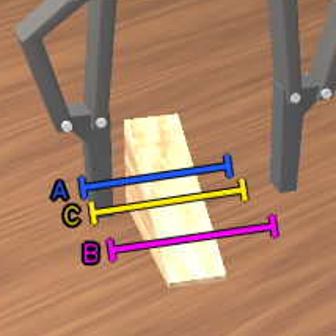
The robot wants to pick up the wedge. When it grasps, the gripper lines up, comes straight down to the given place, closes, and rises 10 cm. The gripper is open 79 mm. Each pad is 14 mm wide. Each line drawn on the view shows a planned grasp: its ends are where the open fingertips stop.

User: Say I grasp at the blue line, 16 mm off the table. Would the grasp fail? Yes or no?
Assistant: No
